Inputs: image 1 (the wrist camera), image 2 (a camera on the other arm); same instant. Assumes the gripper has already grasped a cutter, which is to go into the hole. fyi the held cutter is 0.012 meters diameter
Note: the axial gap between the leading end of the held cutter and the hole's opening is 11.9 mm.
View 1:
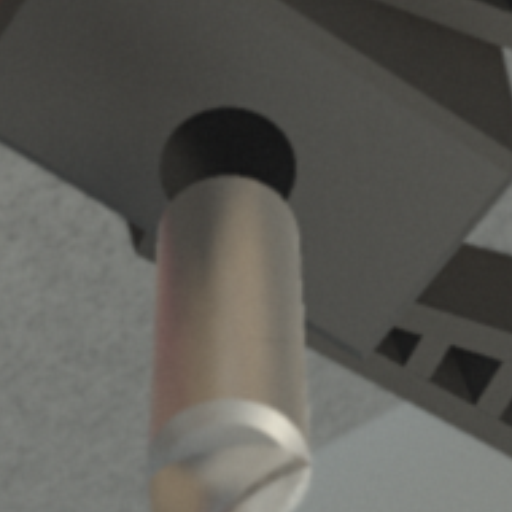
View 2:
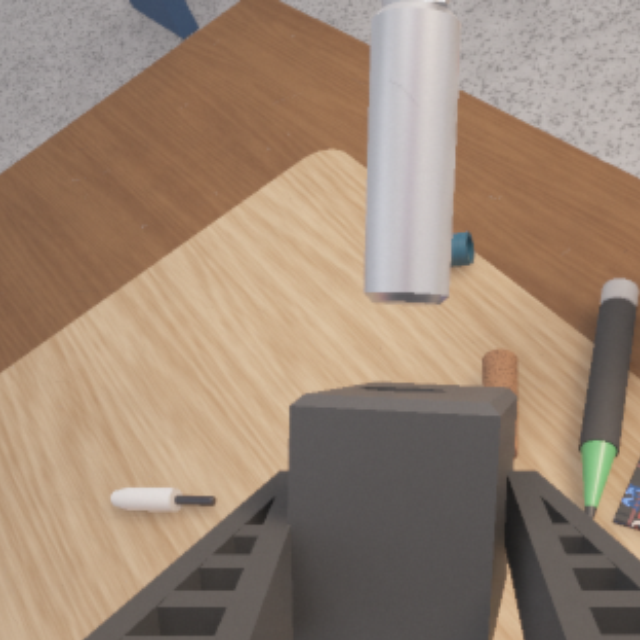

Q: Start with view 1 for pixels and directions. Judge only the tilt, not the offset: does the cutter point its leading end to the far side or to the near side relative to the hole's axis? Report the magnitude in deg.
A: 0°

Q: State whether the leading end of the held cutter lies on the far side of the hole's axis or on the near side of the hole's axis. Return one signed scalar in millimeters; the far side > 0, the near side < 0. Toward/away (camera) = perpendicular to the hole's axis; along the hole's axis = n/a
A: 0
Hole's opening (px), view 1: (227, 169)
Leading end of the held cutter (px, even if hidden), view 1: (228, 233)
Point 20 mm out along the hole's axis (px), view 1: (228, 279)
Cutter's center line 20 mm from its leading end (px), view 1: (228, 354)
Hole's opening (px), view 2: (403, 389)
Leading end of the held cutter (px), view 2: (406, 303)
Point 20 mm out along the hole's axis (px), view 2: (408, 243)
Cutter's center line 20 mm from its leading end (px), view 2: (411, 152)
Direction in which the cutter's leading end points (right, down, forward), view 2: [-0.04, 0.99, 0.16]
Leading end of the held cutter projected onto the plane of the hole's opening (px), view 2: (402, 389)
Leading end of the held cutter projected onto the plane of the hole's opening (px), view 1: (227, 170)
